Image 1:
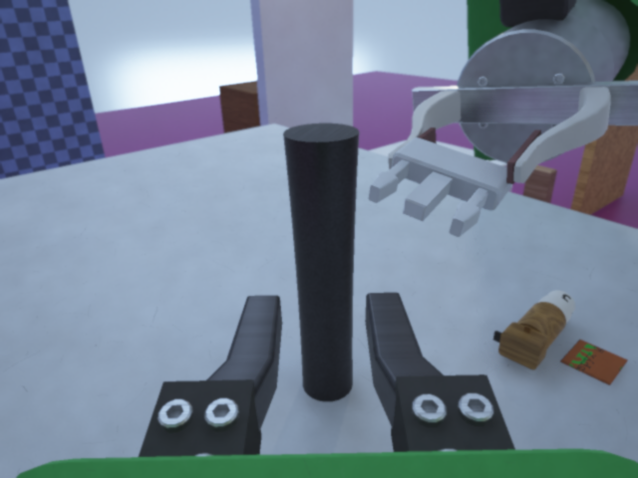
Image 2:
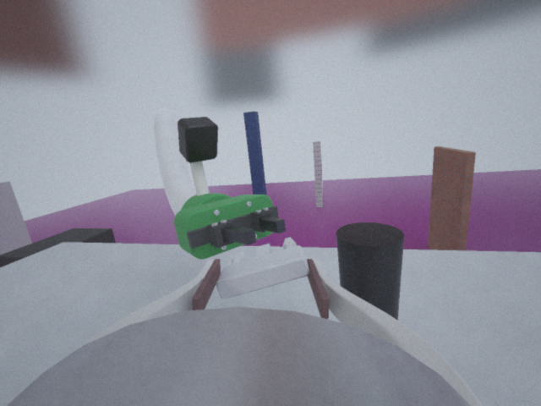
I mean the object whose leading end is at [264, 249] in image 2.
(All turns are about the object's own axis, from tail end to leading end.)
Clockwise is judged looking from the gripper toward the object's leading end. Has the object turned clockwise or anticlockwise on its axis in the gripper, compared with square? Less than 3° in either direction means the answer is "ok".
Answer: Anticlockwise
